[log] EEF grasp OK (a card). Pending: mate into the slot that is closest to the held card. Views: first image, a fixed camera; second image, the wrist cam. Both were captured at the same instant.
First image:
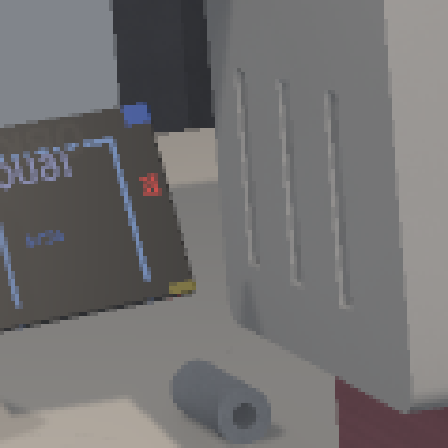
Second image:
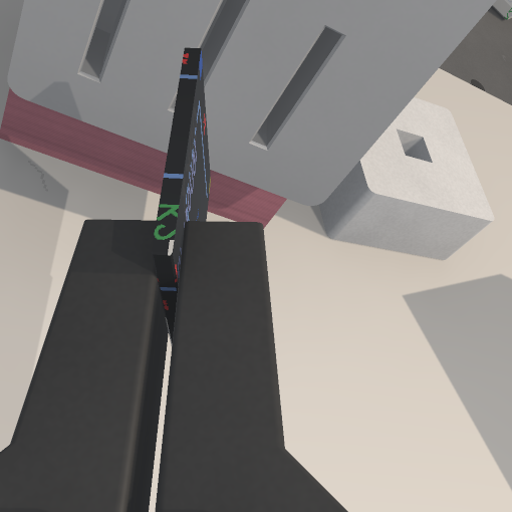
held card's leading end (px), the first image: (169, 197)
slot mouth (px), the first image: (290, 183)
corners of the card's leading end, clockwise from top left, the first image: (146, 102), (197, 289), (192, 294), (143, 108)
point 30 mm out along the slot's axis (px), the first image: (56, 214)
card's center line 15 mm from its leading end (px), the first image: (51, 219)
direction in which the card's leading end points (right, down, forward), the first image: [0.94, -0.14, 0.30]
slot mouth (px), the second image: (207, 55)
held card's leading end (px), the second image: (199, 120)
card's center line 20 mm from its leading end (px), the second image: (184, 232)
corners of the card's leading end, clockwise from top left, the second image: (184, 46), (201, 47), (210, 179), (197, 179)
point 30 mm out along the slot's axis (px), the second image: (191, 196)
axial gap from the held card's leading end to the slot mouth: 16 mm
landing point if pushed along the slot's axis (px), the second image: (206, 53)
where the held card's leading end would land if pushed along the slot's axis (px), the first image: (289, 181)

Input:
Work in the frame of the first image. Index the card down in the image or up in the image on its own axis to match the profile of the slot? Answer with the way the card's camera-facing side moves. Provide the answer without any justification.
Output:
down

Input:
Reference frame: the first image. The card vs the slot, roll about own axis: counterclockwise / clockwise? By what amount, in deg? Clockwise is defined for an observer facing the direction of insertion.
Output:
25.9° counterclockwise

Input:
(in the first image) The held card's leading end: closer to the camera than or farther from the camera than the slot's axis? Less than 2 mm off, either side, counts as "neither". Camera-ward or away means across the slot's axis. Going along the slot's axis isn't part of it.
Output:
neither

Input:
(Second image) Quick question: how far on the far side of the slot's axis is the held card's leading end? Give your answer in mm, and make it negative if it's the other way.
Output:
0
